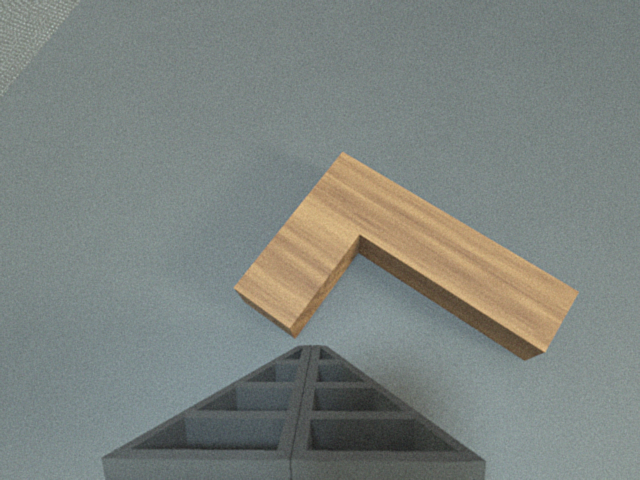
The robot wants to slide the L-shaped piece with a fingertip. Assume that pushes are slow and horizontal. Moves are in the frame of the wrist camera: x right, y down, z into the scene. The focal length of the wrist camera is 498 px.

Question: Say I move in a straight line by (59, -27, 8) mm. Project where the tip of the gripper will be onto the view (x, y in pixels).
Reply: (490, 276)

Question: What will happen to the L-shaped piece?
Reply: It slides, and turns counterclockwise by about 20° (seen from above).
